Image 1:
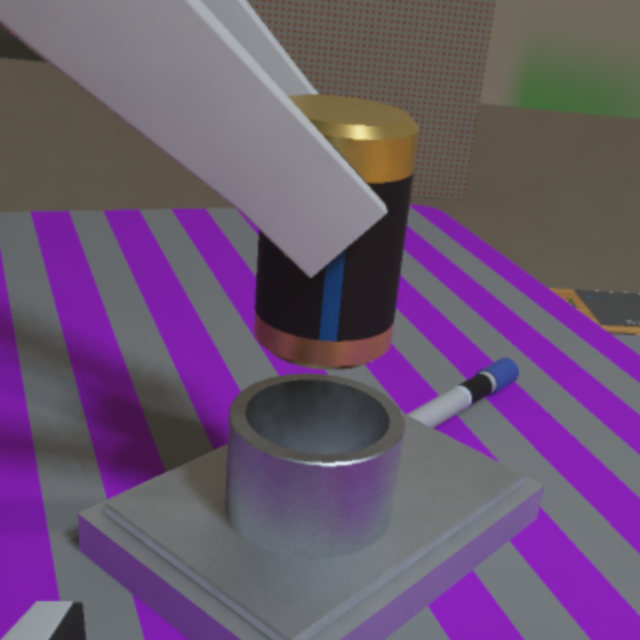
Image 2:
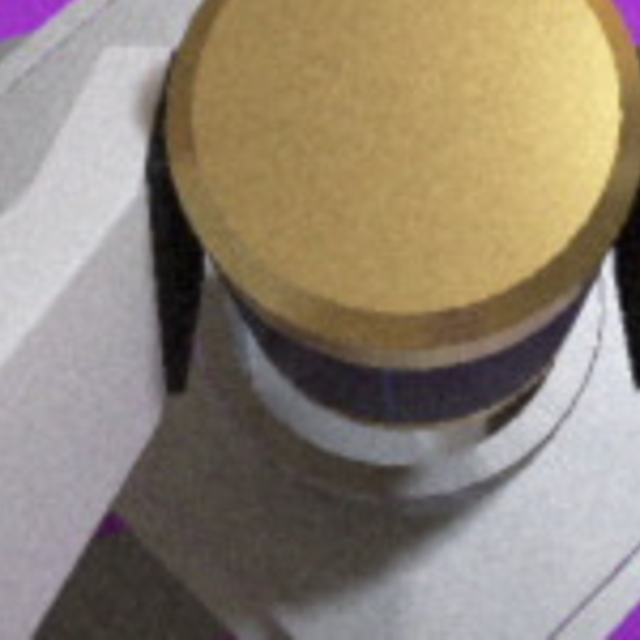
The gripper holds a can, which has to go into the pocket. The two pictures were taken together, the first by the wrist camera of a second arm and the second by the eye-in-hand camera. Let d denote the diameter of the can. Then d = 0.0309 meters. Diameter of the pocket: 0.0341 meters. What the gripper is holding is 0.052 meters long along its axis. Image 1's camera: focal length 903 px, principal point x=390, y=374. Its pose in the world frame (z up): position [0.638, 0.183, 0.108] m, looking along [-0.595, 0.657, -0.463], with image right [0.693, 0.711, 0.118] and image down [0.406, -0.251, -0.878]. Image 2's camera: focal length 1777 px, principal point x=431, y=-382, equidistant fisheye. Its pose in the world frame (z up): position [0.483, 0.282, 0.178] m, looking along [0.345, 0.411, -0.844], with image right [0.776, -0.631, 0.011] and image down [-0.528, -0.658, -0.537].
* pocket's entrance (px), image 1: x=318, y=414
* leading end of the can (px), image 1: x=322, y=342
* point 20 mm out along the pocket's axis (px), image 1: x=325, y=338
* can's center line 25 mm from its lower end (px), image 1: x=332, y=236
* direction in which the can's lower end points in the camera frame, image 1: [-0.12, 0.88, 0.46]
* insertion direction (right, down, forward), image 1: [-0.12, 0.88, 0.46]
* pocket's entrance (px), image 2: x=397, y=298
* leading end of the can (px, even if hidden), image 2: x=410, y=266
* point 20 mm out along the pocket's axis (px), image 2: x=395, y=258
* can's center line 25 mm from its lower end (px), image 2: x=408, y=202
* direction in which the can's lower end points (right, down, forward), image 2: [0.00, 0.54, 0.84]
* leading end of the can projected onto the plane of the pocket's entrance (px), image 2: x=411, y=305
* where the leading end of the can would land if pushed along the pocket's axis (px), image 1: x=315, y=417
